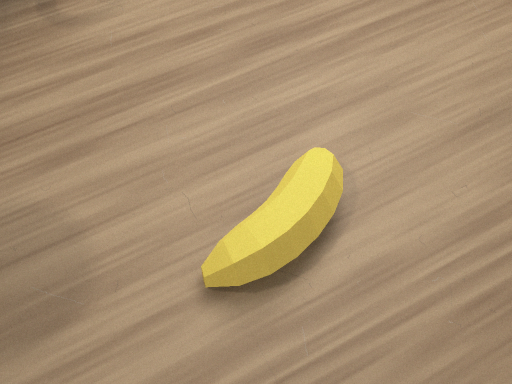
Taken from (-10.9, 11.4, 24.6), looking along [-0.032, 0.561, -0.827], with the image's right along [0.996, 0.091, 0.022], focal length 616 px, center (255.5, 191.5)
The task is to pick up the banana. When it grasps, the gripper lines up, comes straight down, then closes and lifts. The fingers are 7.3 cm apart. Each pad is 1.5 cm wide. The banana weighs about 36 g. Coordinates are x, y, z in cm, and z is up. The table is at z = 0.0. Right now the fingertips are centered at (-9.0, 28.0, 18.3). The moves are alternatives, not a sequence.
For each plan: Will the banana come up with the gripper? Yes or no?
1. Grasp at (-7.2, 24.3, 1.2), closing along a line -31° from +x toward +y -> No
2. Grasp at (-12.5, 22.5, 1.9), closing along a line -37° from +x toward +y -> No
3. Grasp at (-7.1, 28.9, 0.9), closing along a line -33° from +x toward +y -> No
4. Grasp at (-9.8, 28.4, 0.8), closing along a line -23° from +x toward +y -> Yes
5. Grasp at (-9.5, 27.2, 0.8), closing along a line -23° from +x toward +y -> Yes
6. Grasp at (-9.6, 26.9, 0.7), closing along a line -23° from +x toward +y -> Yes
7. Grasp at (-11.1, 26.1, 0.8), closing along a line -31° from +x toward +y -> Yes
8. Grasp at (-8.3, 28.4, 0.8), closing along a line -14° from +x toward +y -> Yes
